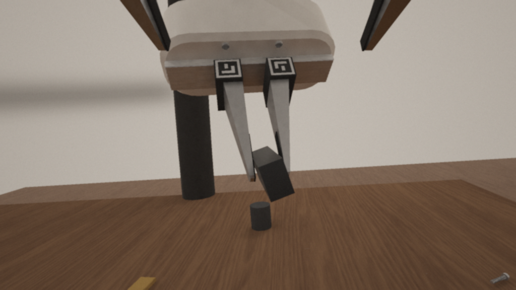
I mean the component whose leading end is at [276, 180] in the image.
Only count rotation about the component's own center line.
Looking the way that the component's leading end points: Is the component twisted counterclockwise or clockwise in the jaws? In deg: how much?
16° clockwise

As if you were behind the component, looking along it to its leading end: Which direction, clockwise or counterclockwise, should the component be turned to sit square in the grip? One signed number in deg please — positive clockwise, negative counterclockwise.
-16

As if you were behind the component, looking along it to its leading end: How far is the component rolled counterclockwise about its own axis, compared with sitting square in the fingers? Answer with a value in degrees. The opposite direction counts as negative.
-16

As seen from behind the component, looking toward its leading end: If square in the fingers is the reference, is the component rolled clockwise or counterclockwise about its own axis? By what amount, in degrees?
16° clockwise
